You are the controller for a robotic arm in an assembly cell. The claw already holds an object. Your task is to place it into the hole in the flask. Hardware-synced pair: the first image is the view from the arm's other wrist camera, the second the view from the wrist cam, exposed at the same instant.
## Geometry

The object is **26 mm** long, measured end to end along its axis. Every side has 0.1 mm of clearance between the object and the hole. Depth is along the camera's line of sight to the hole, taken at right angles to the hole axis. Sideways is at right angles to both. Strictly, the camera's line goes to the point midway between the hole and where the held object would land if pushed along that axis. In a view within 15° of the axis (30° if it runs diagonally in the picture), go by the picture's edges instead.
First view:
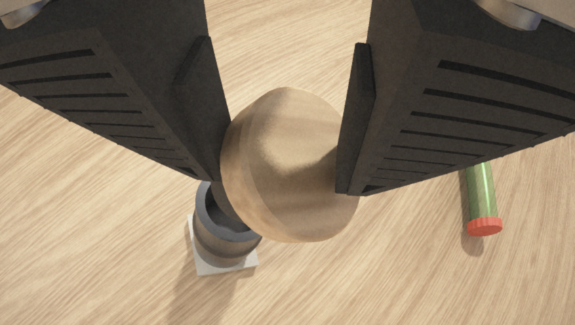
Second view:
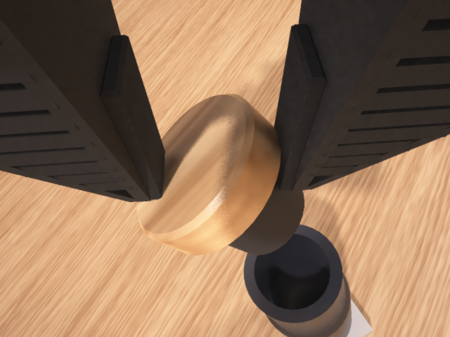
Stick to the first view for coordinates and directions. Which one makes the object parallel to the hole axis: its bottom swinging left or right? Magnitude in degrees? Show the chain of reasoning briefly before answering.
Bottom at [247, 183]
20 mm back along its center line: [295, 166]
If it were straight, that would be at [262, 146]
The difference has a component of 38.6 px right
At about 4.87 px/mm, that's 38.6 / 4.87 = 7.9 mm
Its tail end leans asin(7.9 / 20) = 23° that way, so its bottom points left
Answer: 23° right

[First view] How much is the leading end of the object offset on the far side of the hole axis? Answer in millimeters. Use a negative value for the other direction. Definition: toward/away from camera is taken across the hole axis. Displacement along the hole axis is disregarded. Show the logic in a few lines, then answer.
The first view: bottom at [247, 183], hole at [236, 201]
The second view: bottom at [265, 211], hole at [290, 269]
Let g be the gap along the axis, d the offset away from the first view's camera, and s the offset to the right in the first view
s ≈ 1.0 mm
In the first view it looks 5.6 mm out along the axis: 0.33 g + 0.94 d - 0.01 s = 5.6
In the second view it looks 14.0 mm out along the axis: 0.31 g - 0.84 d + 0.45 s = 14.0
Solving: g = 30.7 mm, d = -4.8 mm
Answer: -4.8

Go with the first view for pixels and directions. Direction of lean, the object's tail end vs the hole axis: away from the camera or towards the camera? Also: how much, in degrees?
1° towards
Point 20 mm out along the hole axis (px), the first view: [244, 181]
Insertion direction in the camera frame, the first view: [-0.27, 0.43, 0.86]
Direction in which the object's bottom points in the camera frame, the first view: [-0.61, 0.23, 0.76]
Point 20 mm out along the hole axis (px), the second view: [278, 246]
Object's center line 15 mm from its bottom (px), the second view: [222, 183]
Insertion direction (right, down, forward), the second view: [0.32, 0.54, 0.78]
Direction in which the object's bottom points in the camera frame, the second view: [0.67, 0.47, 0.58]
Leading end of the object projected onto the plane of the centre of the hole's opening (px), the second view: [287, 253]
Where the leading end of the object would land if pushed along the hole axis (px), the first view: [234, 214]
